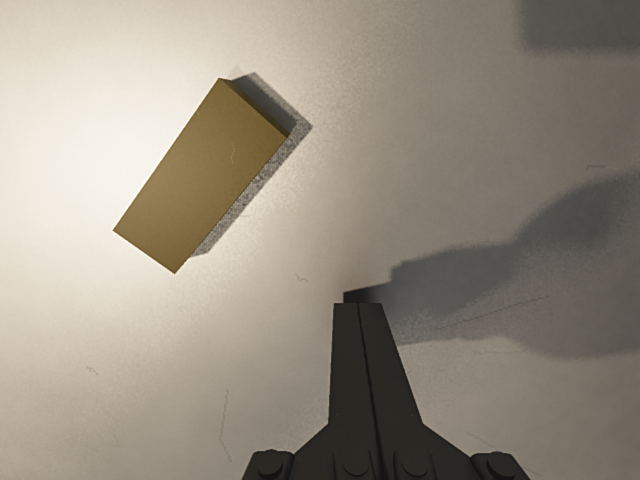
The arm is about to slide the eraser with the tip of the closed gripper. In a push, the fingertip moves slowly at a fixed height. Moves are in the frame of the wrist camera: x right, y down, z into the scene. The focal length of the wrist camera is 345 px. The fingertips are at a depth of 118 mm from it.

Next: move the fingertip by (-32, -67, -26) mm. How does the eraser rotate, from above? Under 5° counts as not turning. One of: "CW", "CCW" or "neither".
CCW

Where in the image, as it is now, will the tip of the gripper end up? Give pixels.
(247, 108)

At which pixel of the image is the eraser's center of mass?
(201, 182)
